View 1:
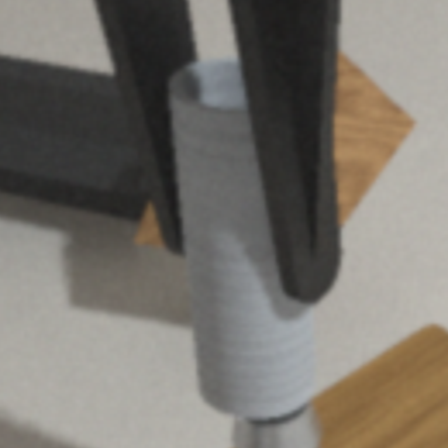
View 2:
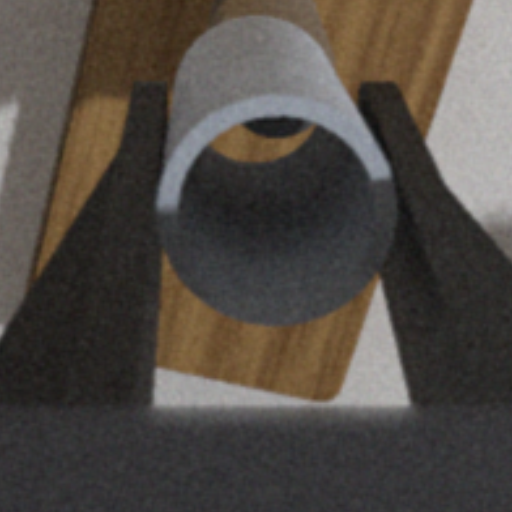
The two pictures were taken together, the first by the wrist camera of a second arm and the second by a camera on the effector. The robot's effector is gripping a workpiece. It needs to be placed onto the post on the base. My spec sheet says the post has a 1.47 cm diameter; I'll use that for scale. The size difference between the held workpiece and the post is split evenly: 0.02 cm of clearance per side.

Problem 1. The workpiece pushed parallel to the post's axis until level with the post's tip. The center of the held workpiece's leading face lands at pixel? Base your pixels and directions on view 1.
(258, 394)
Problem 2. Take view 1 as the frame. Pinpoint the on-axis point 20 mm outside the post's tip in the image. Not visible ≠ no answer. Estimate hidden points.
(258, 299)
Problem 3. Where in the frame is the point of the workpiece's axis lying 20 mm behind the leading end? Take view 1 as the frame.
(250, 272)
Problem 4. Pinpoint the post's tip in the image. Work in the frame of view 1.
(272, 400)
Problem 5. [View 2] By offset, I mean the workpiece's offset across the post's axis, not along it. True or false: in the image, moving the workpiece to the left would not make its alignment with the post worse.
False
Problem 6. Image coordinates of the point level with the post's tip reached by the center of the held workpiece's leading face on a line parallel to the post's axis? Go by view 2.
(254, 91)
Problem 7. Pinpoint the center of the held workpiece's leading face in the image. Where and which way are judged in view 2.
(254, 96)
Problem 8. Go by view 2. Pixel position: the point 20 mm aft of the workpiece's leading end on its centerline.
(262, 134)
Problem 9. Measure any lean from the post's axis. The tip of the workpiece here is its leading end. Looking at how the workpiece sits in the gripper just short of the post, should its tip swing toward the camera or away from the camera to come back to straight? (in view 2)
Its tip should swing 8° toward the camera.
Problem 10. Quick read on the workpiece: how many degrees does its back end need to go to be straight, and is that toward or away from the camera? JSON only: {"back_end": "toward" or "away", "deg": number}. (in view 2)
{"back_end": "away", "deg": 8}
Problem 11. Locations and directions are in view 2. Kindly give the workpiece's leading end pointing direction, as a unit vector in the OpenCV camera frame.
[0.00, -0.23, 0.97]
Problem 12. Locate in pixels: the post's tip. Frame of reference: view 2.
(278, 91)
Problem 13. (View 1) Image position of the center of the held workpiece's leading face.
(257, 385)
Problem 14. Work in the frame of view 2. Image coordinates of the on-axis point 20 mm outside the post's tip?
(292, 154)
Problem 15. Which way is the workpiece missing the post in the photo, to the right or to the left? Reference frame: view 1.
It's missing it to the left.
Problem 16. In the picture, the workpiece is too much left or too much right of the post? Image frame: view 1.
Too much left
